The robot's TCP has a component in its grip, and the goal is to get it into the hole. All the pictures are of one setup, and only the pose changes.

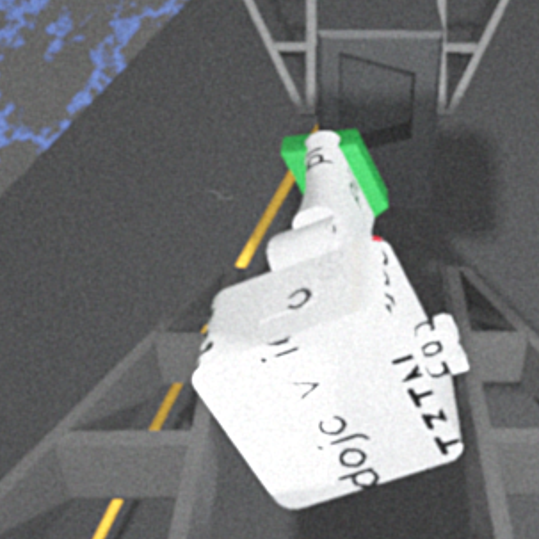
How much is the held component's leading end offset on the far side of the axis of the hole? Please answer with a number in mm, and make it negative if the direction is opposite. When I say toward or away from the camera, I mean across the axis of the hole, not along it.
3
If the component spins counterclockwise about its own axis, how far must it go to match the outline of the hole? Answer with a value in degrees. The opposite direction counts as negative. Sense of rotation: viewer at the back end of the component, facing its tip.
-25
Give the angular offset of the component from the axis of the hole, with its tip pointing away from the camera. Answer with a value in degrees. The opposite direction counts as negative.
7
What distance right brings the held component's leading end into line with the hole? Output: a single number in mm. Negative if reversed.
7
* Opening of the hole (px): (376, 106)
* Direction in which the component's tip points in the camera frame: [-0.01, -0.42, 0.91]

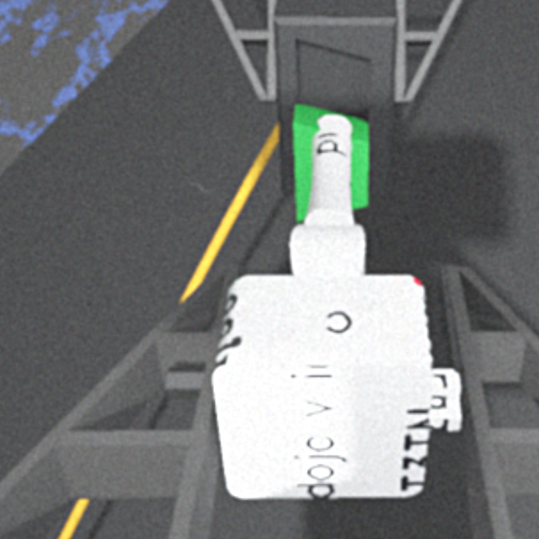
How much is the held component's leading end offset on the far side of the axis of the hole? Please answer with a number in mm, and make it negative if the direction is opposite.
0
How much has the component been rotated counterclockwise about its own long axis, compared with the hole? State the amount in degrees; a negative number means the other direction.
0
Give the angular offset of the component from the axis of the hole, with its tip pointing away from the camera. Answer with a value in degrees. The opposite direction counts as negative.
0
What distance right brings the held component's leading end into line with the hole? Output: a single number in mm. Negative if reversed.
0
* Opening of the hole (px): (333, 92)
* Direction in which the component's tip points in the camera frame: [-0.02, -0.53, 0.85]

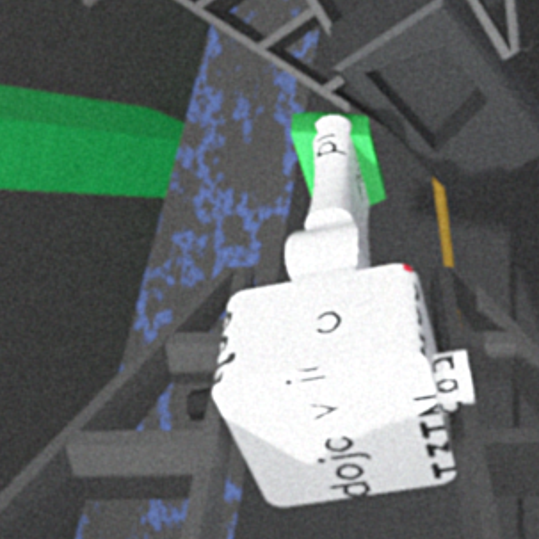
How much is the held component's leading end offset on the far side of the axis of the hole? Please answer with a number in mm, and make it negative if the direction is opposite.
2
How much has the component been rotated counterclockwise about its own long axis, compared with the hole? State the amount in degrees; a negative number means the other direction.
-24
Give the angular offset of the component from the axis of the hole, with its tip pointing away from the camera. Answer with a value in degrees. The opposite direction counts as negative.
4
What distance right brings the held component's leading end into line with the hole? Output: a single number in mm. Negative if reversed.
18
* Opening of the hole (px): (434, 95)
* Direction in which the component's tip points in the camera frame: [-0.02, -0.53, 0.85]

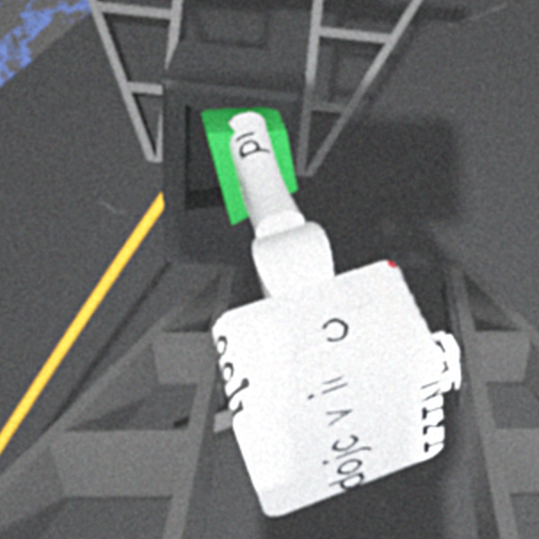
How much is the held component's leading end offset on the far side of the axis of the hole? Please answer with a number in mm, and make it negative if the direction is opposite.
-8
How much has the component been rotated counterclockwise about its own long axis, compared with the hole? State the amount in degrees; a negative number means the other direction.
13
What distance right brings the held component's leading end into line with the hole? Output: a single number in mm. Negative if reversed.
-3
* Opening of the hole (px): (224, 164)
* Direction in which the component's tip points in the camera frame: [-0.33, -0.56, 0.76]

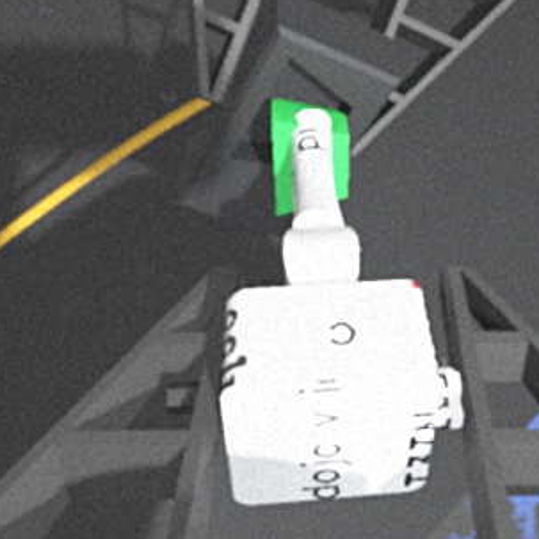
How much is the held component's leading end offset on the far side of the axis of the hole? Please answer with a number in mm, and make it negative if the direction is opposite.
2
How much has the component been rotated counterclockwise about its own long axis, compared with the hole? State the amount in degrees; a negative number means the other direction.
29
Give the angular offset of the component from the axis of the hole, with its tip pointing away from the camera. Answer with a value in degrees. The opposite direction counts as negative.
0
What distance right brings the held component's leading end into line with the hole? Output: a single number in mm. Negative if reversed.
-2
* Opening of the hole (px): (296, 124)
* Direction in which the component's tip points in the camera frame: [-0.10, -0.58, 0.81]

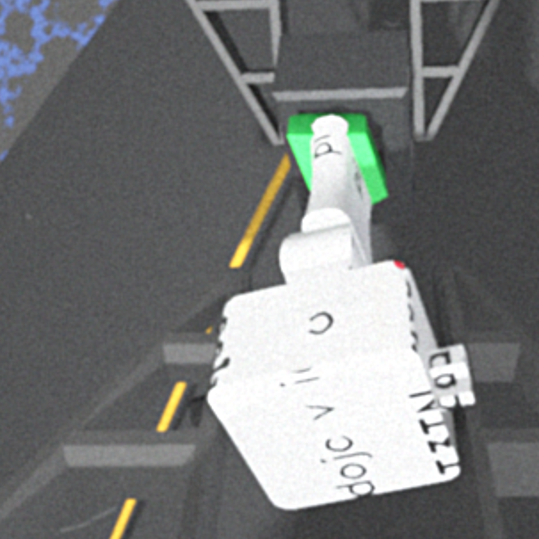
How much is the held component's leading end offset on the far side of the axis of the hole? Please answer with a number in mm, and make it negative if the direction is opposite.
-6
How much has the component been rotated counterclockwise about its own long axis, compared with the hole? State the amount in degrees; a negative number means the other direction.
12
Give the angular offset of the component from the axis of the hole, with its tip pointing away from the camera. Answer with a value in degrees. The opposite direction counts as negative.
17
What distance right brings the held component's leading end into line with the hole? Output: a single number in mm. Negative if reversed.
1
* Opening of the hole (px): (345, 151)
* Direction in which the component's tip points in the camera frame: [-0.02, -0.53, 0.85]

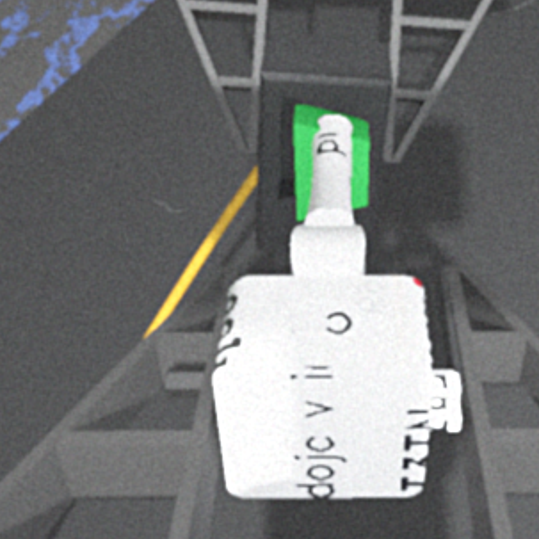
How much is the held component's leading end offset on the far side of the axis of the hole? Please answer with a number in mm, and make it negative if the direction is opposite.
-5
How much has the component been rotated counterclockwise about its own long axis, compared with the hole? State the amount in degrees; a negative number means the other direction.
4
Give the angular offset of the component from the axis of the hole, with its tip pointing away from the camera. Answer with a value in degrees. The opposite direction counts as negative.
0
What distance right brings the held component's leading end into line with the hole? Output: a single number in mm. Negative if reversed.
-3
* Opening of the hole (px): (318, 152)
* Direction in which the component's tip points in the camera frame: [-0.02, -0.53, 0.85]

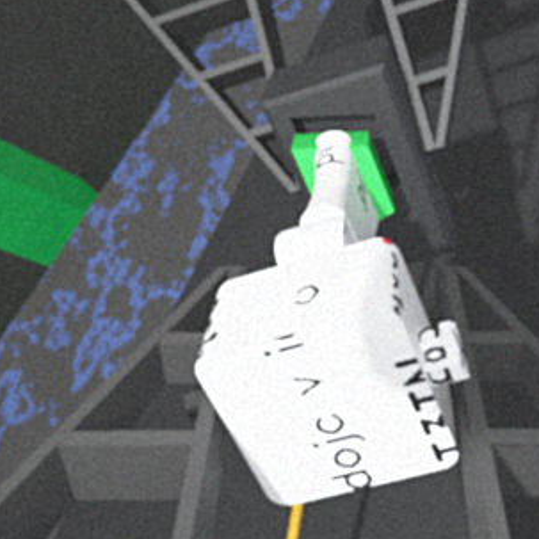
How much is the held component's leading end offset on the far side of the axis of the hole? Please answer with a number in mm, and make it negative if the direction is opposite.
0
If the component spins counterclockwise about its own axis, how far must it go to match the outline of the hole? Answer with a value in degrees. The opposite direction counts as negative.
0
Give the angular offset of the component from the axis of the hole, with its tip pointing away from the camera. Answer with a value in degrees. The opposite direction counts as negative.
1
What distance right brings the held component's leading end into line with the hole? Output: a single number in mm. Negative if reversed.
0
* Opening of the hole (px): (350, 160)
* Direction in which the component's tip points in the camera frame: [0.02, -0.41, 0.91]
